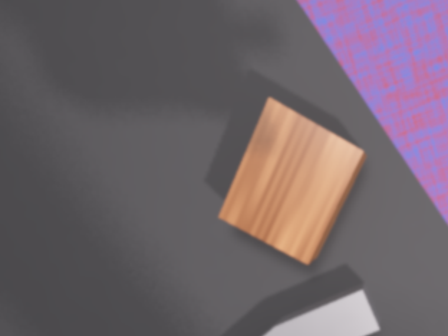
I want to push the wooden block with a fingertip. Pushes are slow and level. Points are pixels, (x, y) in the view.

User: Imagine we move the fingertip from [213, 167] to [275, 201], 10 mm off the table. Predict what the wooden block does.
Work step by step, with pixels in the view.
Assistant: In the view, it goes mostly right.
The center of mass is at [295, 185].
The push's line passes below the center of mass.
Pushing right, below the center of mass, turns it counterclockwise.
Answer: It slides, and turns counterclockwise by about 35° (seen from above).
